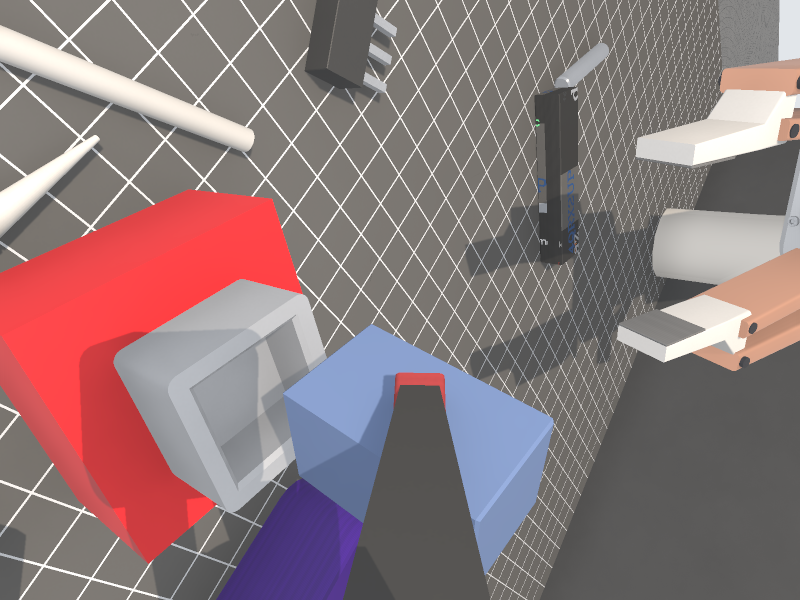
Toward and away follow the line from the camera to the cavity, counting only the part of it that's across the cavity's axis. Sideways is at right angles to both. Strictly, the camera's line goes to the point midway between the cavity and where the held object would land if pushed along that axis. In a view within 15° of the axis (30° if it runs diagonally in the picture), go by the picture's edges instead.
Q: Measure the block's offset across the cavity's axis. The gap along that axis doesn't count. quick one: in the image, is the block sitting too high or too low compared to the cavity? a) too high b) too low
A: a
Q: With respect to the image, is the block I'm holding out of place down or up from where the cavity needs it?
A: up
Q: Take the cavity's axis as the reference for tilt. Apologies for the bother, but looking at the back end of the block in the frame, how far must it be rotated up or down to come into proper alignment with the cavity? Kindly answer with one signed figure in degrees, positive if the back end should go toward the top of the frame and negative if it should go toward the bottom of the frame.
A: +8.2°
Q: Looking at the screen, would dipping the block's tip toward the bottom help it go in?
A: Yes
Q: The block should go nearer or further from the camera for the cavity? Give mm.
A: Nearer, 1.2 mm.
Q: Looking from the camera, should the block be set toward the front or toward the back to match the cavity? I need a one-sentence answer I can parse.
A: It should be set toward the front.
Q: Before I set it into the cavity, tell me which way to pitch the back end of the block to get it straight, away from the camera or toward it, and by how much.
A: Toward the camera by 10.7°
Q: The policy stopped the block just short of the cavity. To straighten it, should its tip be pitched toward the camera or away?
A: Its tip should be pitched away from the camera.
